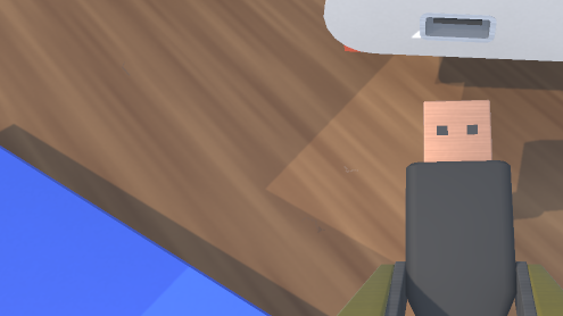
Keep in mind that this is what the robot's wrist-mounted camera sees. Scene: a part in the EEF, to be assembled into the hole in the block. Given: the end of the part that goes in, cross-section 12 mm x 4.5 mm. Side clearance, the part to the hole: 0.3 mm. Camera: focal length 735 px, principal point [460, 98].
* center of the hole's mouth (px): [457, 27]
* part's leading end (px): [456, 104]
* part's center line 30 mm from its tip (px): [460, 271]
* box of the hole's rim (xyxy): [425, 16, 490, 38]
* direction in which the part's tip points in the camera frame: [-0.03, -0.93, 0.36]
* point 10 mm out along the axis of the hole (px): [457, 64]
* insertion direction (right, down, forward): [0.00, -0.76, 0.65]
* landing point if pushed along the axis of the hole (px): [456, 32]

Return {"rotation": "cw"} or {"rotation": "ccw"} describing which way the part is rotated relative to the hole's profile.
{"rotation": "ccw"}

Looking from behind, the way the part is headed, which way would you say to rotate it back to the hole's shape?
Clockwise.

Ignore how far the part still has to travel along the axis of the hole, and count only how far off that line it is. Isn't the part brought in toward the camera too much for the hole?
No

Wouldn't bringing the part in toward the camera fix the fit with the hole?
Yes

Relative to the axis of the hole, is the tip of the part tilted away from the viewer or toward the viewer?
toward

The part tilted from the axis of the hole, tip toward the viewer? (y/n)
yes

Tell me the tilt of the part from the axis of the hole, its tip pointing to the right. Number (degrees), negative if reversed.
-2

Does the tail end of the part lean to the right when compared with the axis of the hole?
yes
